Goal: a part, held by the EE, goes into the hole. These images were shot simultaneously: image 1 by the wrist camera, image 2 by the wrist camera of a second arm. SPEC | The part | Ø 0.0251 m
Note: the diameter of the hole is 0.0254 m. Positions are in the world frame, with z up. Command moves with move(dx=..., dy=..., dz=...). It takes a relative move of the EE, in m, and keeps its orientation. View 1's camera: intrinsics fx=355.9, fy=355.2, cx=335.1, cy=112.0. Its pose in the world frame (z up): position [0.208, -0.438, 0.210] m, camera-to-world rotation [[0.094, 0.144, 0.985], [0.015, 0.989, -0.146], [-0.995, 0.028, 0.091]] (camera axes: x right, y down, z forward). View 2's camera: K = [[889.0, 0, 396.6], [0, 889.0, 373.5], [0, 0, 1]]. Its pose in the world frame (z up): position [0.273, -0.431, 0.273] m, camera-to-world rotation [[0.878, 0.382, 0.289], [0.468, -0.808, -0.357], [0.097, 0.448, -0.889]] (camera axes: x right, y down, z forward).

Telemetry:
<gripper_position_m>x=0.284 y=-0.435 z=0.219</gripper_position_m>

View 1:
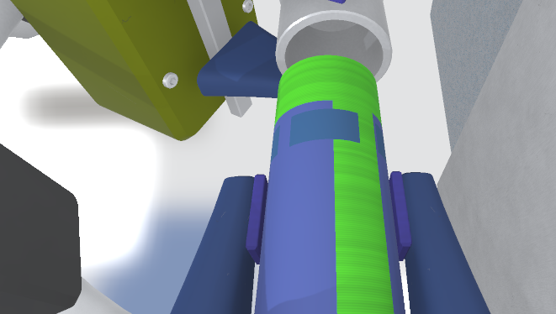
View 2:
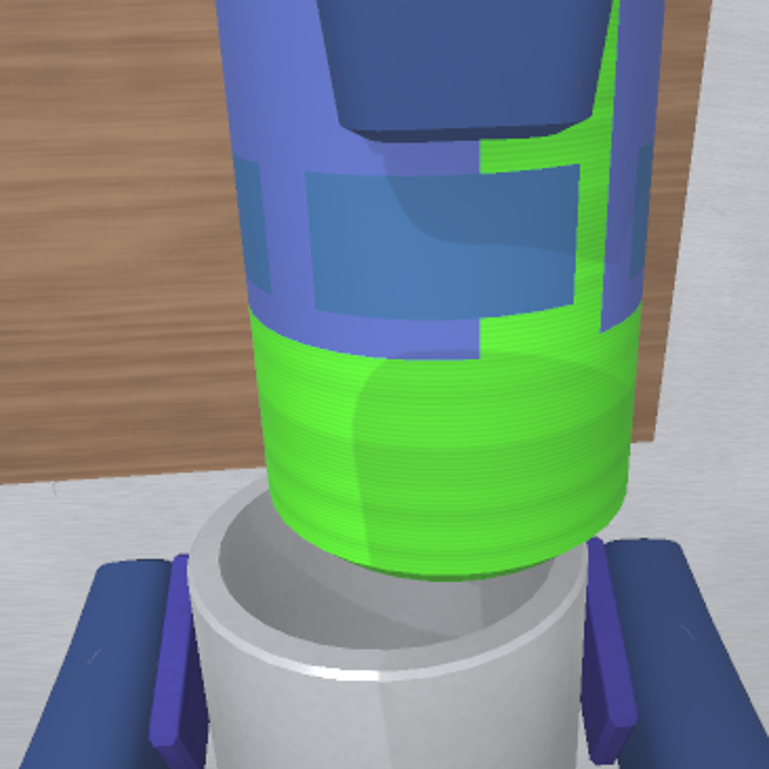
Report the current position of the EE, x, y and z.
x=0.284 y=-0.435 z=0.219
